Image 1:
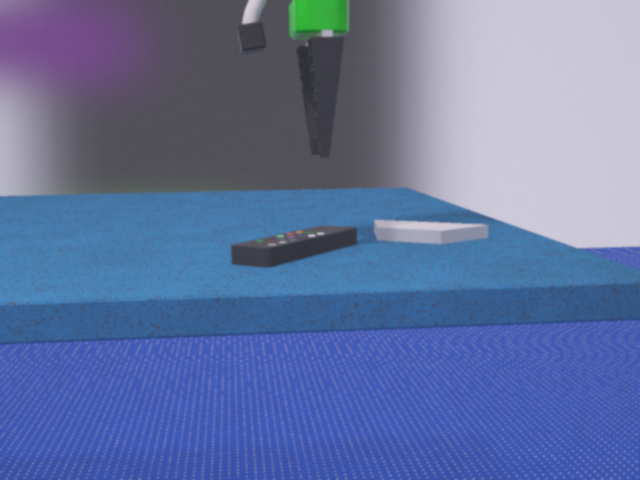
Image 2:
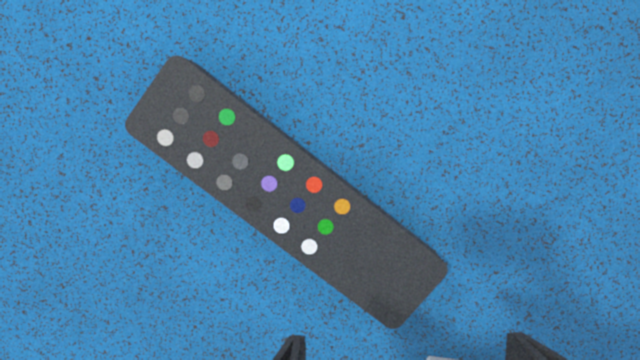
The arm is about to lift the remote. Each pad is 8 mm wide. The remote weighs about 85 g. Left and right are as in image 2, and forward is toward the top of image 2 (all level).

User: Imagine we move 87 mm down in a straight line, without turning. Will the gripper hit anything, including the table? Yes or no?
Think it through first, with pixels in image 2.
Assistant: Path of the gripper's tip: (405, 347) to (368, 243)
Height above the table: 88 mm to 1 mm
After 72 mm, a finger hits the remote at (431, 252).
Answer: Yes
